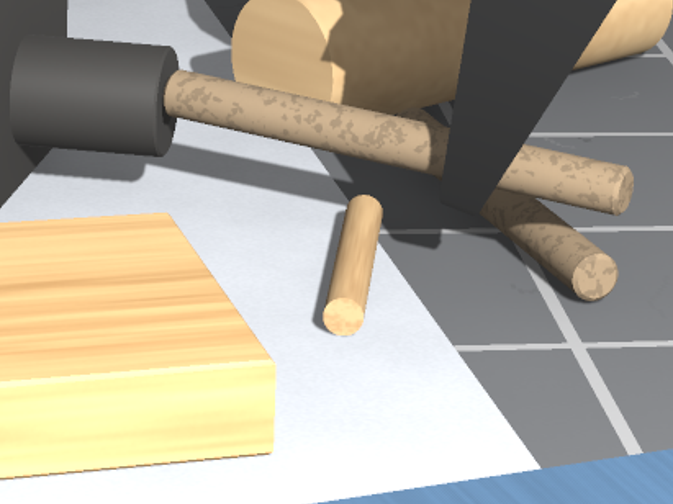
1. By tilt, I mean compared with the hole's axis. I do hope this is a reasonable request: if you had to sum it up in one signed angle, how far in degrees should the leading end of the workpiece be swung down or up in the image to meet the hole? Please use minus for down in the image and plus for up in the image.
-7°
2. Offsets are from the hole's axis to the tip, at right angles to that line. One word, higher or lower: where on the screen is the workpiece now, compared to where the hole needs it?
higher
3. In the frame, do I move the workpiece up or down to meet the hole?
down
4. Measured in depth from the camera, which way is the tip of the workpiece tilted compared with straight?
Away from the camera
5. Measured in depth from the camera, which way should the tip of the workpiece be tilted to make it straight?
Toward the camera
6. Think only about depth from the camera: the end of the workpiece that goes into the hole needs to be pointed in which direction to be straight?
Toward the camera
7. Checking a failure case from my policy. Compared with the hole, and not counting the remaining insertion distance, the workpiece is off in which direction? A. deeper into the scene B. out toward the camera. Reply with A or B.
B
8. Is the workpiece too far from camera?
No
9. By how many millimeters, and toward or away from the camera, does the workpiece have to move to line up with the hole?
2 mm away from the camera.
